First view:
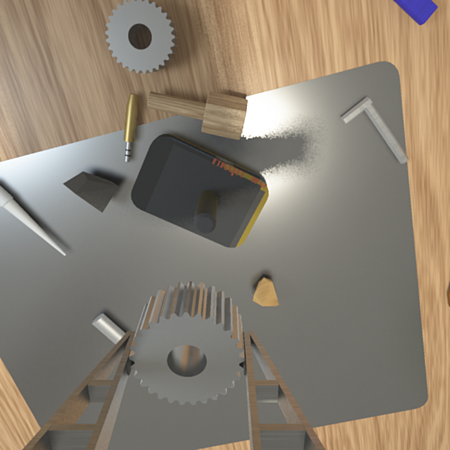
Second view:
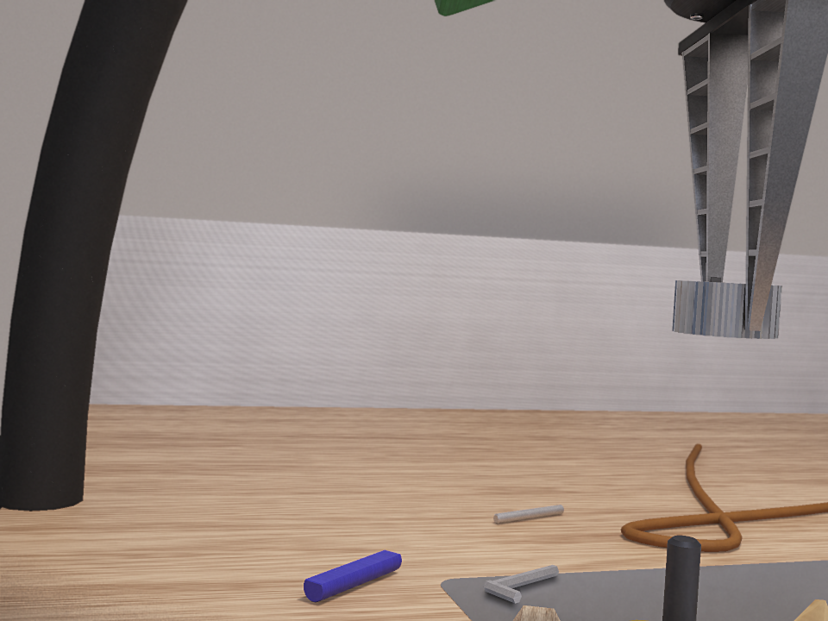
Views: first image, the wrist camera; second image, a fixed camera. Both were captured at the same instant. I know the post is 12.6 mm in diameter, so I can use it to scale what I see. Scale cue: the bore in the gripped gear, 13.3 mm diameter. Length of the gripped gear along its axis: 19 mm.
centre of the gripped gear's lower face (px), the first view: (191, 325)
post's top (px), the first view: (204, 224)
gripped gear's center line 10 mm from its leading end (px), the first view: (189, 342)
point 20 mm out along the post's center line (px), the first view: (202, 239)
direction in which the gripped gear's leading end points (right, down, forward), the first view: [0.00, -0.37, 0.93]
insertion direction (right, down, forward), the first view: [0.00, -0.37, 0.93]
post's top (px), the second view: (684, 538)
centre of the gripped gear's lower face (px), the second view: (724, 334)
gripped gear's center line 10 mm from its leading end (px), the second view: (726, 308)
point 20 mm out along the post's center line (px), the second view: (688, 487)
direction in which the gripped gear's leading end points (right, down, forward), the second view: [-0.05, 1.00, 0.05]
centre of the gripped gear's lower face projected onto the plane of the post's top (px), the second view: (710, 540)
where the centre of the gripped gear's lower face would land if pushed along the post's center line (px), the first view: (202, 240)

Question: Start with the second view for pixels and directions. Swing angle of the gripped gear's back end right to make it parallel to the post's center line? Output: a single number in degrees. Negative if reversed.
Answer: 0

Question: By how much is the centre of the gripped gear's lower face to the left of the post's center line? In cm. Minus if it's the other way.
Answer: -0.94

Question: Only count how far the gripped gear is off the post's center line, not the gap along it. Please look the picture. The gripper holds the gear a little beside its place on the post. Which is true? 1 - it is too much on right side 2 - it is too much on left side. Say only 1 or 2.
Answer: 1

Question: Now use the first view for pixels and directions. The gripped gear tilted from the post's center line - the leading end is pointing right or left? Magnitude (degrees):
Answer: 0°
